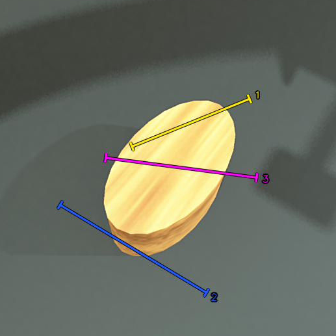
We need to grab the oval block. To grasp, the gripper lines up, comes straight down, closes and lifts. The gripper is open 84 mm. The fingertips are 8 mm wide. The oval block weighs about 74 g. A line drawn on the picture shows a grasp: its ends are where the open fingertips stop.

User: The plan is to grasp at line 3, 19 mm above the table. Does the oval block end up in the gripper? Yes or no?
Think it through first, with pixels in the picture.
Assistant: Open fingertips: (105, 157) and (256, 177)
Way in: clear.
The fingers overlap it by 15 mm from their tips.
Width at the pads: 56 mm
Once gripped, the pads press on it about 10° from head-on.
Weight: about 74 g
Center of mass: (172, 175), 5 mm horizontally from the middle of where it's gripped
The pads can hold that.
Answer: Yes
